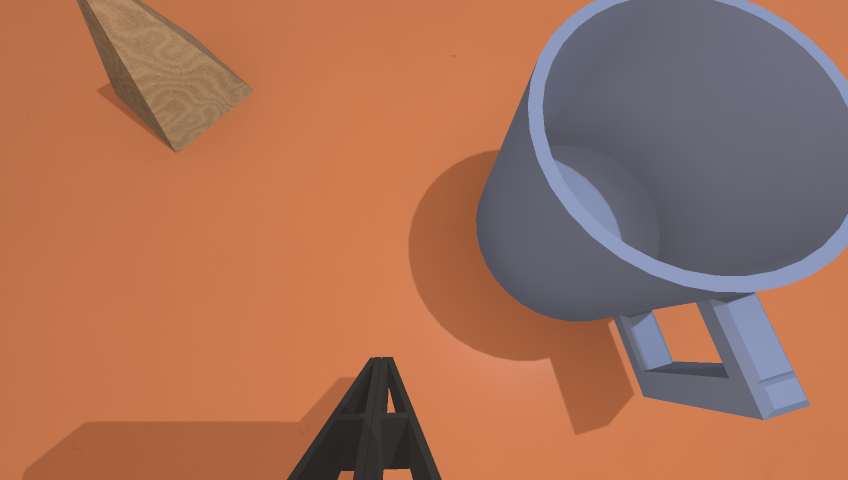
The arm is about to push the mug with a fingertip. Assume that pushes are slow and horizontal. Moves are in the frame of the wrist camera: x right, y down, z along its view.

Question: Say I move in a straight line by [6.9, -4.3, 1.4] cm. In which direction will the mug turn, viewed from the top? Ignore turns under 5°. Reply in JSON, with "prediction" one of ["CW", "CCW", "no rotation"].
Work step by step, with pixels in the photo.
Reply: The push goes from [382, 370] to [592, 228].
In the photo, it goes mostly right.
The center of mass is at [612, 212]. Projected to the push's height, it's at [617, 208].
The push's line passes through the center of mass.
Pushing right, through the center of mass, slides it with almost no turn.
Answer: {"prediction": "no rotation"}
